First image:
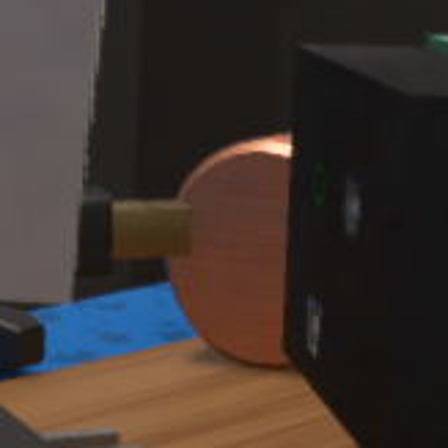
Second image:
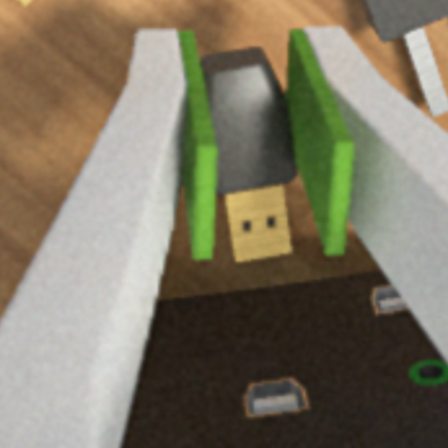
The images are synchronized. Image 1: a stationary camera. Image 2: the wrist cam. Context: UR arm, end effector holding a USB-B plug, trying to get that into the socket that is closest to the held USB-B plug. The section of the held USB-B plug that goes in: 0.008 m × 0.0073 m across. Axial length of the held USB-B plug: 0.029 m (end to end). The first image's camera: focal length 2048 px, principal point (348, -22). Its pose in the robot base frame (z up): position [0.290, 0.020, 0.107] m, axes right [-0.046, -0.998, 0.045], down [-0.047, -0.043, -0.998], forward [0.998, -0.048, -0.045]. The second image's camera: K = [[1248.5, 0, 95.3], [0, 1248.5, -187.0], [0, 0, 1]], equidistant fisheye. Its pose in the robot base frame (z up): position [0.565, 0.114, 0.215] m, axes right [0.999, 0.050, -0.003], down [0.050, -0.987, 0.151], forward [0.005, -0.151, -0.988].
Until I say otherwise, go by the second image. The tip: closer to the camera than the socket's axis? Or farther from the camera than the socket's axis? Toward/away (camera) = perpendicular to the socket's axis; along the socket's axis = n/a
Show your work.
The second image: tip at (260, 247), socket at (274, 397)
The first image: tip at (186, 228), socket at (351, 208)
Let g be the gap along the axis, d the offset away from the second image's camera, and s the offset to the right in the second image
s ≈ -0.3 mm
In the second image it looks 22.0 mm out along the axis: 0.81 g + 0.59 d = 22.0
In the first image it looks 3.1 mm across the axis (down is positive): 0.97 d - 0.24 s = 3.1
Solving: g = 24.9 mm, d = 3.1 mm
Answer: Farther
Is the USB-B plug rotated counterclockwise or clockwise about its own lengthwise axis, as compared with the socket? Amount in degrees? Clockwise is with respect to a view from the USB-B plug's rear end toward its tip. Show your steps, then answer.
Across its tip, its midline runs from (233, 252) to (288, 242)
Matched to the socket, that would run from (233, 252) to (288, 242)
So it's rolled about 0°
Answer: 0°
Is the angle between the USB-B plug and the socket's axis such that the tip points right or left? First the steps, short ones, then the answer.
Tip at (260, 247)
20 mm back along its center line: (242, 122)
If it were straight, that would be at (250, 122)
The difference has a component of 7.2 px left
At about 7.21 px/mm, that's 7.2 / 7.21 = 1.0 mm
Its rear end leans asin(1.0 / 20) = 3° that way, so its tip points right
Answer: Right
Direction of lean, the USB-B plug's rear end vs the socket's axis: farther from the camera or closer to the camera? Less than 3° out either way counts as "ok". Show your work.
If it were straight, the USB-B plug would be seen about 61° from end-on
It's seen about 62° from end-on
Its rear end leans 62 - 61 = 1° farther from the camera, so its tip points closer to the camera
Answer: ok
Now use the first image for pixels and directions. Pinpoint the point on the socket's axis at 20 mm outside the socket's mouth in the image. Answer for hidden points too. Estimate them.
(220, 207)
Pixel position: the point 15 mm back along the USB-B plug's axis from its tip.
(85, 231)
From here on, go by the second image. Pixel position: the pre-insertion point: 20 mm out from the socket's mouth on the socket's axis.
(266, 287)
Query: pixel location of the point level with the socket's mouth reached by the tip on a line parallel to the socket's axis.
(271, 385)
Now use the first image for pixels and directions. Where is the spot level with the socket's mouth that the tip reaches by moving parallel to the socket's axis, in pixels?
(350, 229)
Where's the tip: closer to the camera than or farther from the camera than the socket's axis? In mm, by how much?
Farther, 0.5 mm
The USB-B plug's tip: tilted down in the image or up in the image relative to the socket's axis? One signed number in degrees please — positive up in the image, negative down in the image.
+2
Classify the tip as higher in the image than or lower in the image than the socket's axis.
Lower
